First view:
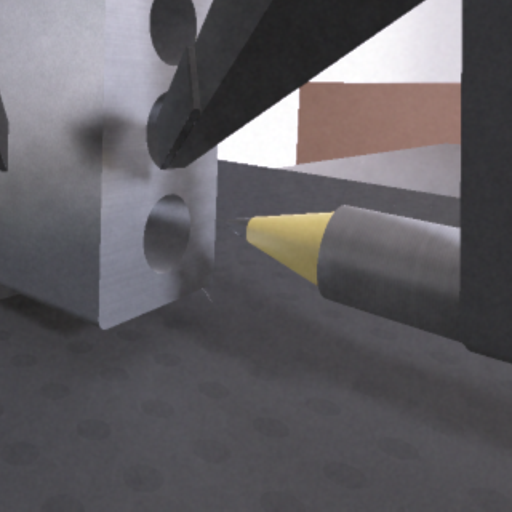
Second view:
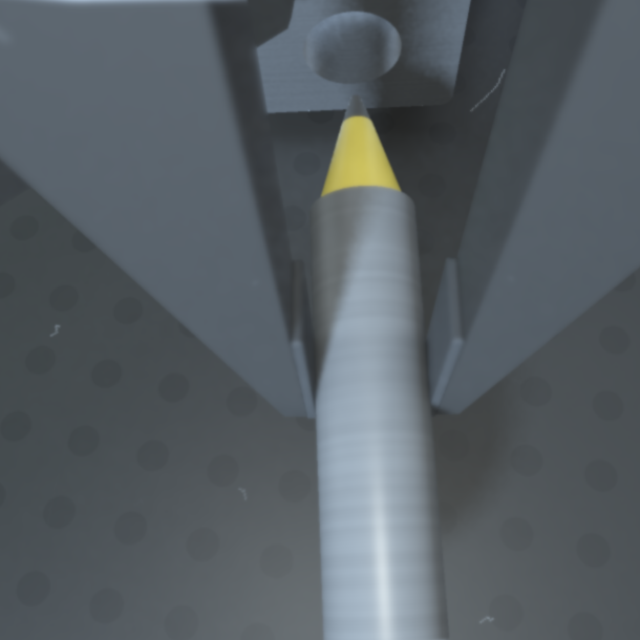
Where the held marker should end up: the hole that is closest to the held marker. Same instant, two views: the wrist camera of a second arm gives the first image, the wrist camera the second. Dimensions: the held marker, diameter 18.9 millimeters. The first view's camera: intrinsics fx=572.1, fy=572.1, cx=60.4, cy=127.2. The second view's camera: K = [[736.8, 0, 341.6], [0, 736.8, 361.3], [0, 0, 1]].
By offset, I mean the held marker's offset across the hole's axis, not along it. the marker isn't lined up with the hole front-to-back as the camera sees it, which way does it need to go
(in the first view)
back, away from the camera

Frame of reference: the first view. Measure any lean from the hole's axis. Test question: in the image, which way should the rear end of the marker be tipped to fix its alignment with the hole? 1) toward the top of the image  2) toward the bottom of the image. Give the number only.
1

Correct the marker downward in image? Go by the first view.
Yes
